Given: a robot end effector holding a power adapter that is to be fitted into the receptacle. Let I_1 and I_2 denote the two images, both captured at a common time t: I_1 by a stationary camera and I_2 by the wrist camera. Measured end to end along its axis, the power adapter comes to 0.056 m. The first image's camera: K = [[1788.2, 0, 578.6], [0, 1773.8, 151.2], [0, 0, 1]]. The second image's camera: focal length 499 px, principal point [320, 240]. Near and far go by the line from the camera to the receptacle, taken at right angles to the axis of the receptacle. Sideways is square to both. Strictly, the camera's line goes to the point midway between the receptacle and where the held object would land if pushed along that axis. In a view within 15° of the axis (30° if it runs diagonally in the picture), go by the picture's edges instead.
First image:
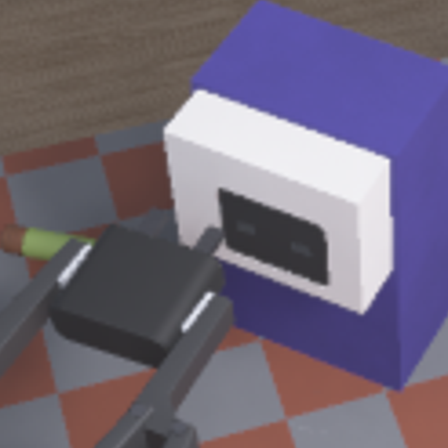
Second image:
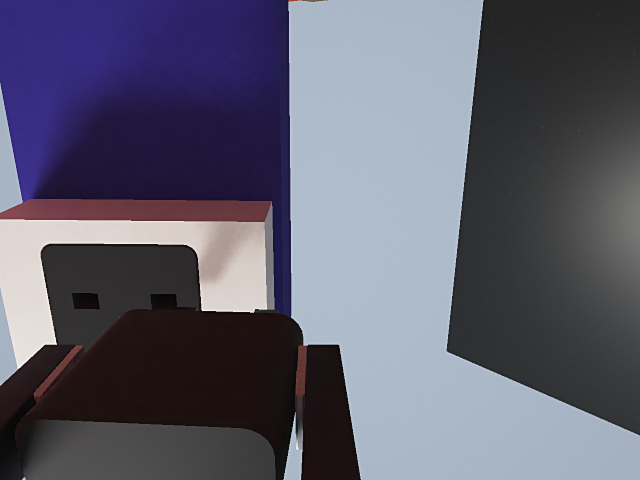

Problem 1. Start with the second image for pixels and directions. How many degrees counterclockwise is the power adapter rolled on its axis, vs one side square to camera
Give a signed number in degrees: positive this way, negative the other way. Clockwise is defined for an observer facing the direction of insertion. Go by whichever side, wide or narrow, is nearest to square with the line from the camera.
28

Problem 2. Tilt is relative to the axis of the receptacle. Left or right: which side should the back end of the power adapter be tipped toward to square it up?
Right

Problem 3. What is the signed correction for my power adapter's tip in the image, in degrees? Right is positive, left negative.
-3°
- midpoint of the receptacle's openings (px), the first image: [273, 238]
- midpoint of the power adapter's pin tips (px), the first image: [189, 221]
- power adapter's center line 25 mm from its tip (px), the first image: [154, 272]
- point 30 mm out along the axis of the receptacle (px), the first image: [228, 298]
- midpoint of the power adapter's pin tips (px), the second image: [227, 314]
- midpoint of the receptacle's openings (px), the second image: [124, 301]
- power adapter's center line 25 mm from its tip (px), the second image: [200, 365]
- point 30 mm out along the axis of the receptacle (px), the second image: [75, 360]
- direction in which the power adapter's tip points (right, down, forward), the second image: [0.06, -0.31, 0.95]
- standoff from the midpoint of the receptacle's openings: 6.4 mm
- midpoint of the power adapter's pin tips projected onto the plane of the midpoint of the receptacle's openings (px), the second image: [231, 303]
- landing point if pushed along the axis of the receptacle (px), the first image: [198, 208]
